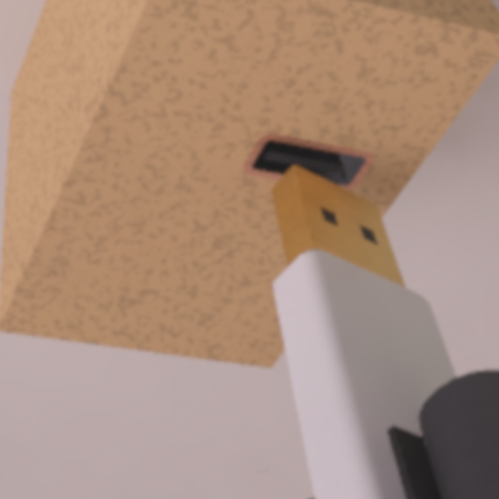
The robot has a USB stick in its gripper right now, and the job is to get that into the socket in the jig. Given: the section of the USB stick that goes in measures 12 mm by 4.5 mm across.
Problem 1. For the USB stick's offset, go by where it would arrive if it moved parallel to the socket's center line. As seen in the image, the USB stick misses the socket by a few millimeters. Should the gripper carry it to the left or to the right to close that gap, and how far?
To the left, 1 mm
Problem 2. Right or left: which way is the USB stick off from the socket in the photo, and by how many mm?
Right, 1 mm
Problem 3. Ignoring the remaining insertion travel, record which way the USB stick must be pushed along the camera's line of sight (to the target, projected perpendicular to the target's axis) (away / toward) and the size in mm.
Toward, 1 mm
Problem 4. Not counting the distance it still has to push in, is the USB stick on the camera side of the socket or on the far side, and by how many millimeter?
On the far side, 1 mm.
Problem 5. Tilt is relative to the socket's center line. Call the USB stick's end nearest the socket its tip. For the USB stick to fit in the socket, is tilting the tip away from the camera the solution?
No
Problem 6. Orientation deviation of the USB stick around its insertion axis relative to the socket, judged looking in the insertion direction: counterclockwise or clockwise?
clockwise
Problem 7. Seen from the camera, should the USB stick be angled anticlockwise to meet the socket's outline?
Yes
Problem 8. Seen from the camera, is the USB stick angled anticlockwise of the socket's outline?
No
